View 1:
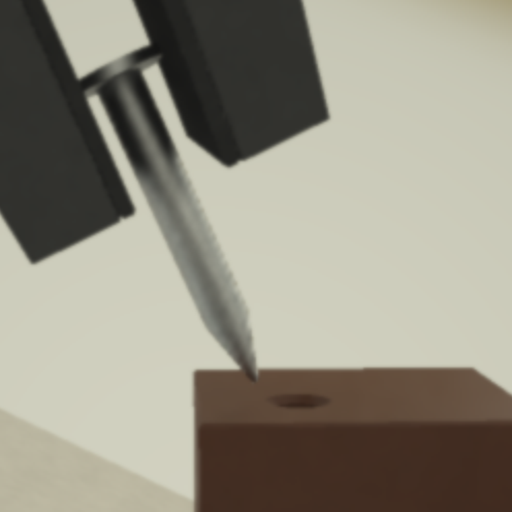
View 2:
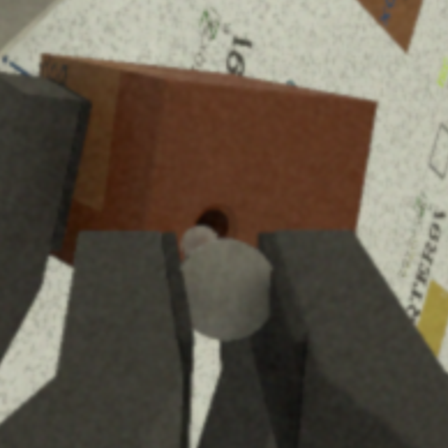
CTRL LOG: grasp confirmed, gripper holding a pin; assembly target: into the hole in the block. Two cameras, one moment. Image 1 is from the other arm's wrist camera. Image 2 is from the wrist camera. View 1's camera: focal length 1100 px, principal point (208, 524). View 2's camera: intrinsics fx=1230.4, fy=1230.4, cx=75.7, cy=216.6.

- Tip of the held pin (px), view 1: (255, 381)
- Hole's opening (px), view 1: (298, 400)
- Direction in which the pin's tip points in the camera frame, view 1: [0.42, 0.86, 0.29]
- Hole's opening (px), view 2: (215, 229)
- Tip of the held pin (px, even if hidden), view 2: (194, 234)
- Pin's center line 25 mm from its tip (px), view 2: (221, 282)
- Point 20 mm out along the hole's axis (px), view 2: (319, 271)
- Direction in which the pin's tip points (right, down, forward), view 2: [0.00, -0.16, 0.99]
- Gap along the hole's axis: 1.9 mm
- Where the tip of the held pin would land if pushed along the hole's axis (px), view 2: (185, 231)
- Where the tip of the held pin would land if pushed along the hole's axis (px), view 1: (255, 402)
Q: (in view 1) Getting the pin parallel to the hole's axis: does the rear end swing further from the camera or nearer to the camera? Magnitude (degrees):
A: Further, 2°
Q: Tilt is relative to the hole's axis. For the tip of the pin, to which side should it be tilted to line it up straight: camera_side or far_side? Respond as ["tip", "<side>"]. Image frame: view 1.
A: ["tip", "camera_side"]
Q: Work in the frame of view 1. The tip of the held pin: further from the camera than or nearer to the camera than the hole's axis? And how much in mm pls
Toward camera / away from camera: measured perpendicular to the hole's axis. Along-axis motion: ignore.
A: Nearer, 0.8 mm
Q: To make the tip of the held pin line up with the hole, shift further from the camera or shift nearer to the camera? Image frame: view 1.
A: Further
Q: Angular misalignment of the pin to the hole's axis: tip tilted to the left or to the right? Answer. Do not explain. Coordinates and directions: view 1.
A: Right
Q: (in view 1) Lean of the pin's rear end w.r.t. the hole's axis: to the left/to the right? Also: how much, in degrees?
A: Left, 25°
